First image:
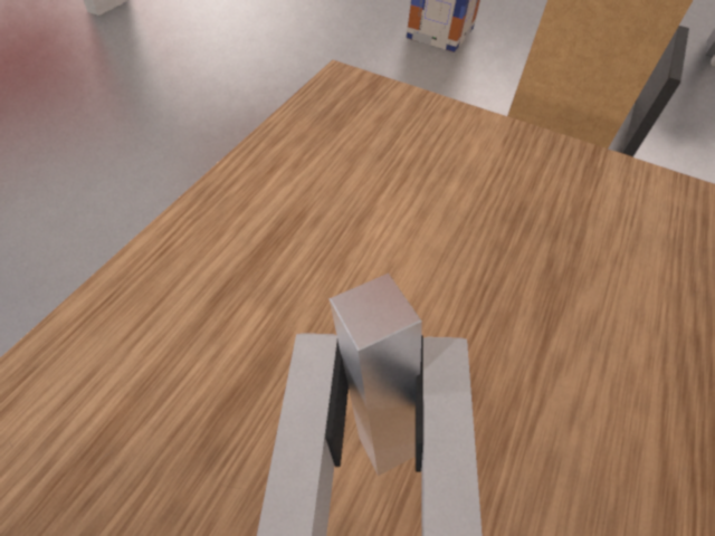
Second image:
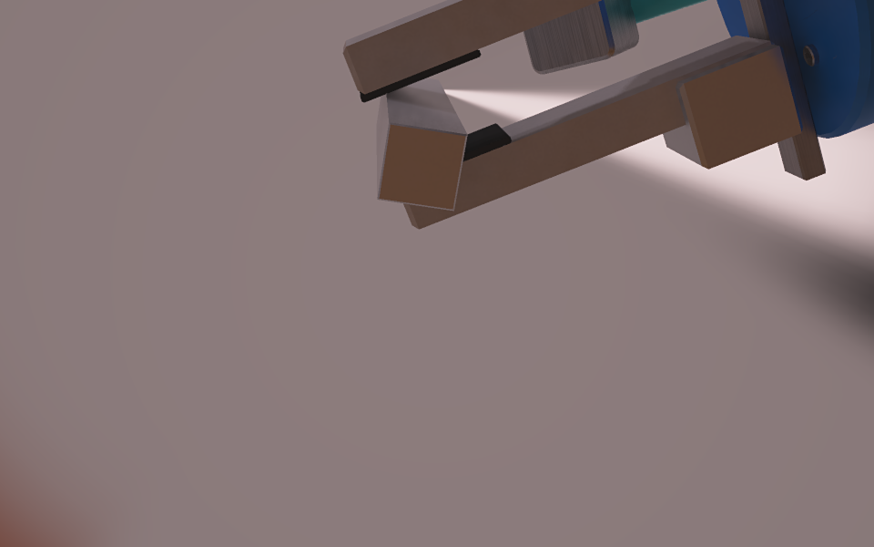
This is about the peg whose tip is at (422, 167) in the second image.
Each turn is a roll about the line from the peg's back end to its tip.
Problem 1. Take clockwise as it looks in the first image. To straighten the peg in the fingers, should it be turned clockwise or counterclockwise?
Clockwise
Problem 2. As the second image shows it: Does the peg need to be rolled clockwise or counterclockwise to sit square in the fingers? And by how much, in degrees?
30° counterclockwise
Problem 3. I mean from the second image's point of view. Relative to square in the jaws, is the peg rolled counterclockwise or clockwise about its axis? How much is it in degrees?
30° clockwise
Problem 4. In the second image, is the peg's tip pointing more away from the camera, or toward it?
Toward
